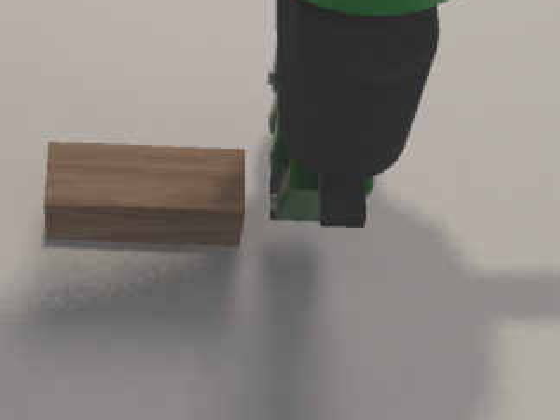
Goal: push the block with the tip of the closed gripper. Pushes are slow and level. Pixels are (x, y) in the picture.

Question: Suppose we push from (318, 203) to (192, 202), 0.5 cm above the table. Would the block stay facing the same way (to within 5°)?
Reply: Yes.
